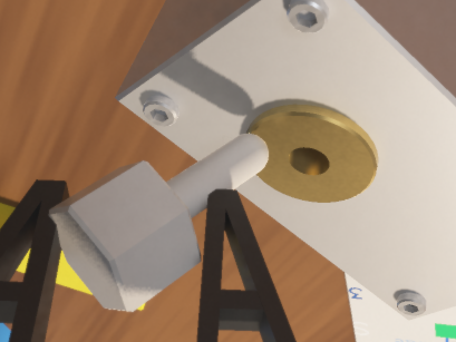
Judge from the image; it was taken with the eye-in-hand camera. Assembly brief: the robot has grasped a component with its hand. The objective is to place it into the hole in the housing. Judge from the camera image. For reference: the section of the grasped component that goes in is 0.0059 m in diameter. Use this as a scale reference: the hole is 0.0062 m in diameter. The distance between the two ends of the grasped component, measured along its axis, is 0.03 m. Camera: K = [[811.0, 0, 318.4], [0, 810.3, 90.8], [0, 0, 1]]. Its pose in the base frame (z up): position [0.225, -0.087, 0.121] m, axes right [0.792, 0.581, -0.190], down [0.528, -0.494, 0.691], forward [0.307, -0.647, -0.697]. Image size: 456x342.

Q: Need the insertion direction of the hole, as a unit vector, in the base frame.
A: [0.00, 0.00, -1.00]
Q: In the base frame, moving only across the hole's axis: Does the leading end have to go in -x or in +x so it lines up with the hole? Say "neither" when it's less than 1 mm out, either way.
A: +x
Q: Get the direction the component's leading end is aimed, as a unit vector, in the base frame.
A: [0.48, 0.25, -0.84]
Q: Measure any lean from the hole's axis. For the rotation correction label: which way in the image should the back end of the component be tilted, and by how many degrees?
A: Right, 33°
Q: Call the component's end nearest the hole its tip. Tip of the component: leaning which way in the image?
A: Right
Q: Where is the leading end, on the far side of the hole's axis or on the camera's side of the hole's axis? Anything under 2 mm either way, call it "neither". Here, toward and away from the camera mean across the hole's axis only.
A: camera's side
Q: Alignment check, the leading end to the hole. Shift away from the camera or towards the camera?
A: away
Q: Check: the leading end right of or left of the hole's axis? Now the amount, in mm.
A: 7 mm left
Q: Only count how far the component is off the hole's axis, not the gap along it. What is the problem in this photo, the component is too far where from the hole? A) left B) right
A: A
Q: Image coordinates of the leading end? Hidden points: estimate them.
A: (262, 144)
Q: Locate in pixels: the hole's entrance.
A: (308, 161)
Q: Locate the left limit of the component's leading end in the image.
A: (256, 138)
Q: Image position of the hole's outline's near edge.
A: (313, 148)
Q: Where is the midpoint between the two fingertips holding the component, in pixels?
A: (138, 194)
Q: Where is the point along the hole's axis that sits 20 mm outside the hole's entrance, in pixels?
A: (278, 275)
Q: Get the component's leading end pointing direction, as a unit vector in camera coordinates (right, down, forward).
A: [0.69, -0.45, 0.57]
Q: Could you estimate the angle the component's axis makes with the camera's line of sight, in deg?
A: 61
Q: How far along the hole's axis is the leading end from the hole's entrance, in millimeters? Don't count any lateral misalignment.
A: 2 mm
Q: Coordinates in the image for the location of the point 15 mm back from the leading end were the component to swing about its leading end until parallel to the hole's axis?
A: (235, 228)
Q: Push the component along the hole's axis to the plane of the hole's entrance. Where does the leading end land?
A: (266, 134)
